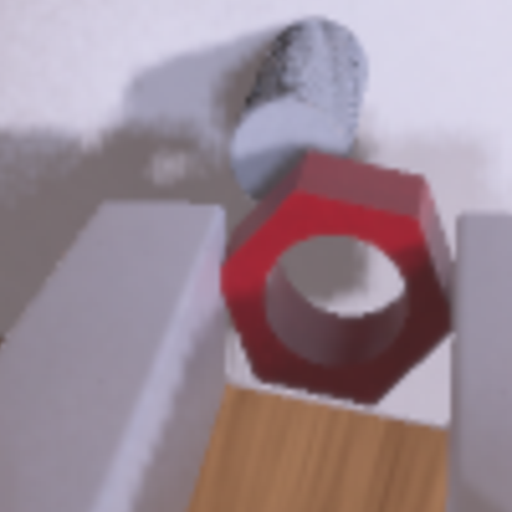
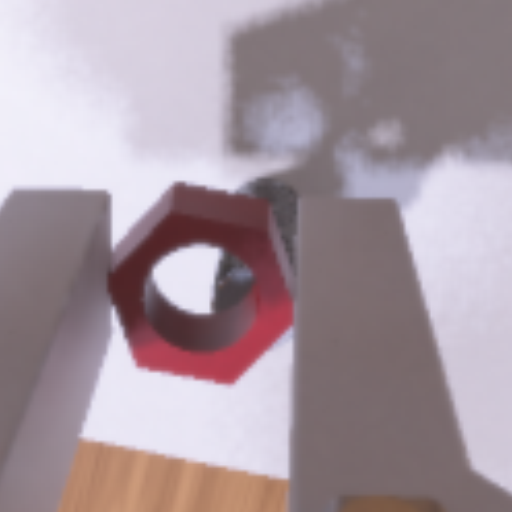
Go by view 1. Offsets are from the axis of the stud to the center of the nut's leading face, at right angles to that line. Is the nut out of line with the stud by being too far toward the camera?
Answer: No

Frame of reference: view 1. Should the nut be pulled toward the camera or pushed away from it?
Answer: pulled

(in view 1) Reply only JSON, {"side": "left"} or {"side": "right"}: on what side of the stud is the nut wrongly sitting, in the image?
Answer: {"side": "right"}

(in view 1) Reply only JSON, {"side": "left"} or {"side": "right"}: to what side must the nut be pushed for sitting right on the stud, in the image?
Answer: {"side": "left"}
